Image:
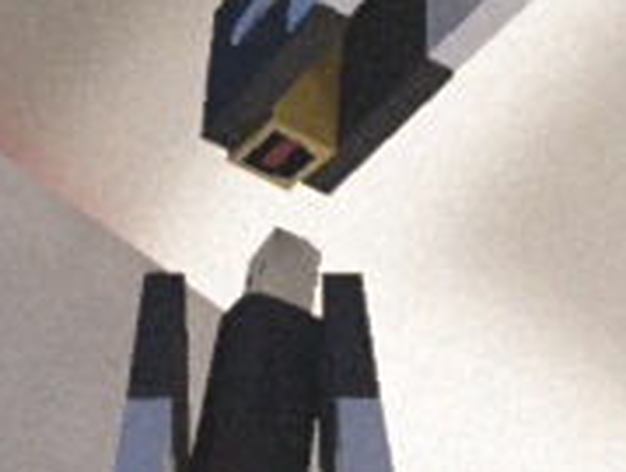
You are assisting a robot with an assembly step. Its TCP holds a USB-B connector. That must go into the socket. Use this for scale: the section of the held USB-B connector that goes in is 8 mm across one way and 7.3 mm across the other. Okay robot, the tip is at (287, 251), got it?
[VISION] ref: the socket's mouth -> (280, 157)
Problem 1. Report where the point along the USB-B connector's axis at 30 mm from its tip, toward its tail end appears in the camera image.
(253, 445)

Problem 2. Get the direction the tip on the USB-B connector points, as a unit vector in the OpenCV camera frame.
[0.16, -0.75, 0.64]

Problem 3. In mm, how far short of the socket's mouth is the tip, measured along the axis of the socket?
14.8 mm

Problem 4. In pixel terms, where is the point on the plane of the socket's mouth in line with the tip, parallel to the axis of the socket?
(294, 164)

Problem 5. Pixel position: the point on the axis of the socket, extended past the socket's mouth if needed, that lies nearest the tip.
(272, 244)

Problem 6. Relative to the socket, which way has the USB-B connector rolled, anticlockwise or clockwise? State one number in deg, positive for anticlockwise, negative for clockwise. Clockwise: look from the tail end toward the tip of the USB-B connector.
+9

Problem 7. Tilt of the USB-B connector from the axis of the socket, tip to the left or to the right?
Right

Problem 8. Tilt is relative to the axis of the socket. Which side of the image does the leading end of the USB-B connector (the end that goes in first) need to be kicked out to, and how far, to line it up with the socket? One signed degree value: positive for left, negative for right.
4°

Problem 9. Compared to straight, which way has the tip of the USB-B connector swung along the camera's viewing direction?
Away from the camera

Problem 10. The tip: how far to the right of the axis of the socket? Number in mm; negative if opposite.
+2.0

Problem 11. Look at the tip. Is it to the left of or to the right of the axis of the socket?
Right
